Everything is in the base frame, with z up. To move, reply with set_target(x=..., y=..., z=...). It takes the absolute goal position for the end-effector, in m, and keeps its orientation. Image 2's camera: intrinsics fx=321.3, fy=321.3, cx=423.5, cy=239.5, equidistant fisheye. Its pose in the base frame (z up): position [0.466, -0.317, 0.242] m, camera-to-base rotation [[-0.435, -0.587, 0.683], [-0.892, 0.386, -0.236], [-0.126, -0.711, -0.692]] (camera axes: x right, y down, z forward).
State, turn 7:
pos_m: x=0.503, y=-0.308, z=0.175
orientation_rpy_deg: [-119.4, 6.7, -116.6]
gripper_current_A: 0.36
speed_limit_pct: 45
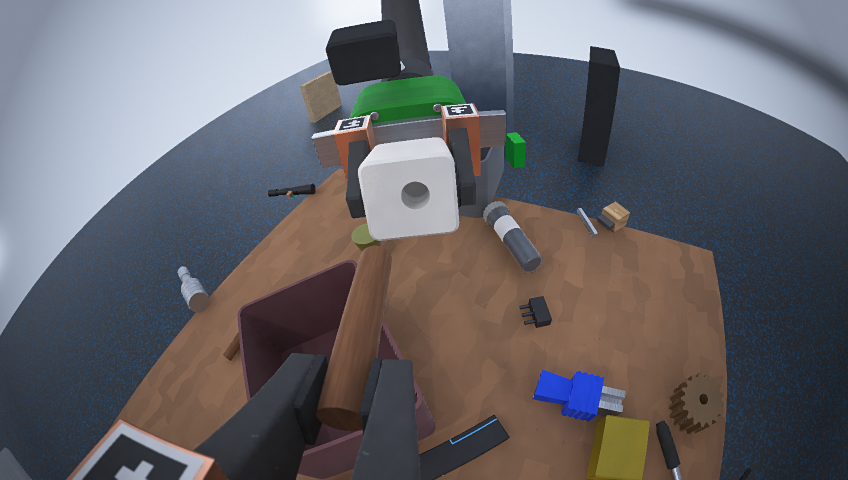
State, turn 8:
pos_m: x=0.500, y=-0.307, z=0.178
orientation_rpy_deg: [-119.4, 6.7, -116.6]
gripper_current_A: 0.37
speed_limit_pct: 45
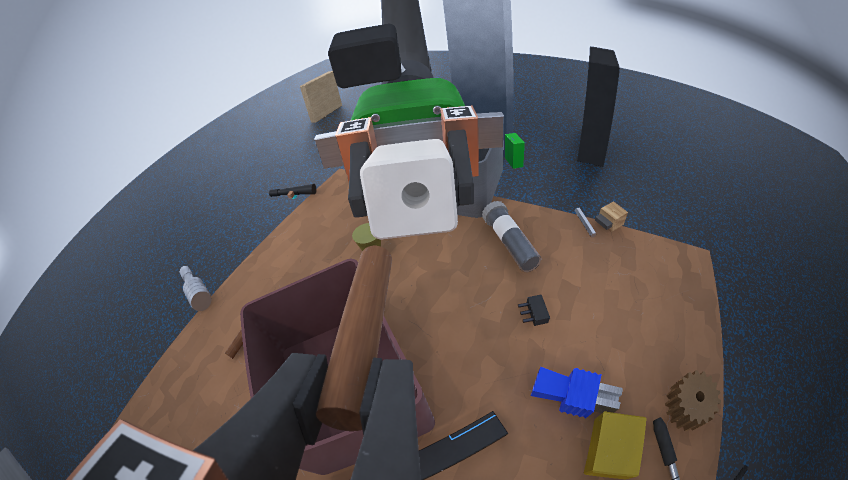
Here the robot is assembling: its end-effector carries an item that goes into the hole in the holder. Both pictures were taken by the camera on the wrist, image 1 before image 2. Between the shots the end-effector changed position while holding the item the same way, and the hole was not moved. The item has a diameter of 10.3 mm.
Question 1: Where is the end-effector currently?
x=0.500, y=-0.307, z=0.178
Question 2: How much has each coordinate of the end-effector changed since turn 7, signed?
x=-0.003, y=0.001, z=0.003
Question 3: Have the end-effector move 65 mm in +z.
set_target(x=0.500, y=-0.307, z=0.243)
